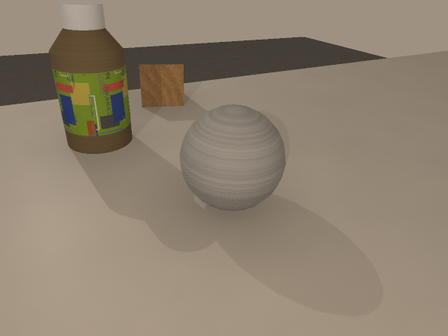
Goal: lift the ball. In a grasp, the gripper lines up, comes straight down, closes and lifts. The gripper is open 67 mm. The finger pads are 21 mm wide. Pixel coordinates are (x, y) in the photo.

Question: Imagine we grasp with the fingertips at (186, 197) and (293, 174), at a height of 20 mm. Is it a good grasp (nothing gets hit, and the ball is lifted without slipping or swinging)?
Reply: Yes.
